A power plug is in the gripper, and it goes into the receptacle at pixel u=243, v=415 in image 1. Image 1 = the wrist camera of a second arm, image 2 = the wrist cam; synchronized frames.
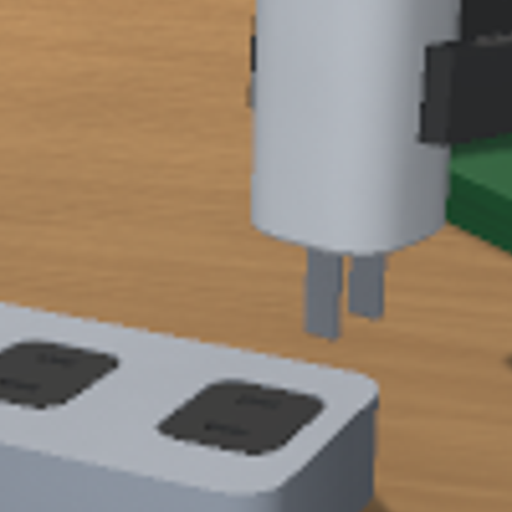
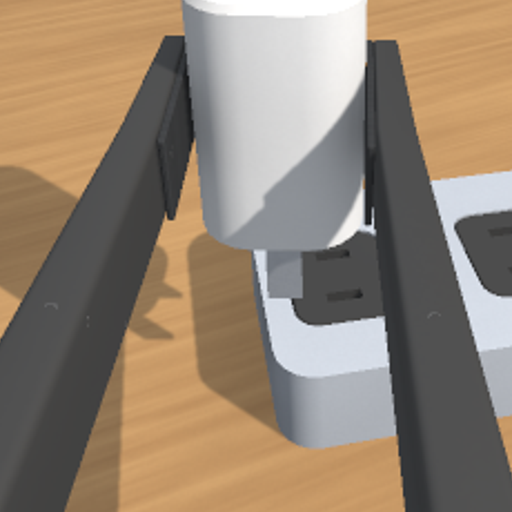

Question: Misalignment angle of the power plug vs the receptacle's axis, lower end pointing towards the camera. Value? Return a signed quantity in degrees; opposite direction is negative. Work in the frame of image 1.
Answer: 1
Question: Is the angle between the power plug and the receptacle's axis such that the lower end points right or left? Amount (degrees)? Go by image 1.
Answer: 0 degrees
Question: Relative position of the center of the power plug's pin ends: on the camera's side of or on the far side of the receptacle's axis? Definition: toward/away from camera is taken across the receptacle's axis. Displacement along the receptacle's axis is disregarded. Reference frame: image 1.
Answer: Far side
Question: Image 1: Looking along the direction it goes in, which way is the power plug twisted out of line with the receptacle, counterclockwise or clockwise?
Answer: It's twisted 13° clockwise out of line.
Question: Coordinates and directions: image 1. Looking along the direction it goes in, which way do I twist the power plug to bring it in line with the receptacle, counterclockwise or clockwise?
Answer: Twist it 13° counterclockwise.
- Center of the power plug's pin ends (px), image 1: (343, 326)
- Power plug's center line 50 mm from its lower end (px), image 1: (357, 30)
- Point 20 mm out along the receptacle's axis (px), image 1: (245, 304)
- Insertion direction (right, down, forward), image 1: [-0.04, 0.91, 0.40]
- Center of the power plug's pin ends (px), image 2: (287, 272)
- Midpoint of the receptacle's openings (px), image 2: (338, 274)
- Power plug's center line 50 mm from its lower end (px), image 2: (278, 43)
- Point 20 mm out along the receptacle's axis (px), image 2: (338, 200)
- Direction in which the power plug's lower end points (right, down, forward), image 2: [0.00, 0.85, 0.53]
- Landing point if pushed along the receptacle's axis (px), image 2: (289, 326)
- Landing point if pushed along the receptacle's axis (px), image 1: (340, 402)
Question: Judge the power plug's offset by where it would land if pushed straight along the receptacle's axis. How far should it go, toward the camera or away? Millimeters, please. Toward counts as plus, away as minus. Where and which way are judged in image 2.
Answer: -14.5 mm
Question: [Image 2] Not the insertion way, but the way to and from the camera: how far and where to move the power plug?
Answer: 14.5 mm farther from the camera
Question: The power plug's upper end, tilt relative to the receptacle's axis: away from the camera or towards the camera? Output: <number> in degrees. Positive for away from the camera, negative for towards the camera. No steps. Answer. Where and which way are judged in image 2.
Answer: -1
